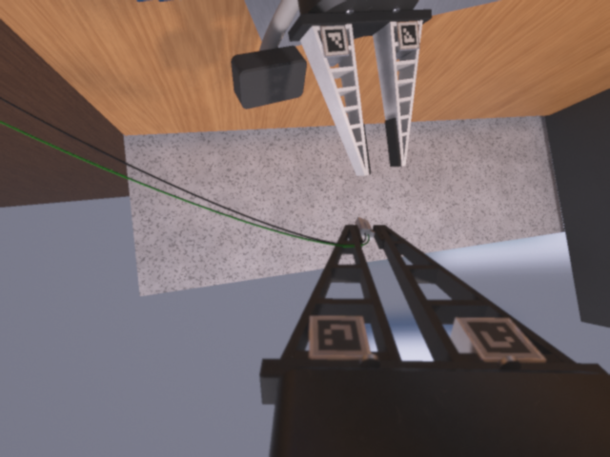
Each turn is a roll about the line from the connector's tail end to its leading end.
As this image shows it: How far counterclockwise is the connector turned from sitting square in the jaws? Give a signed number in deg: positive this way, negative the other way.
-22
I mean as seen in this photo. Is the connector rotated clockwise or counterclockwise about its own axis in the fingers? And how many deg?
22 deg clockwise
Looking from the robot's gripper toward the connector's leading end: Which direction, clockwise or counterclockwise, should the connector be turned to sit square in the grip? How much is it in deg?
22 deg counterclockwise
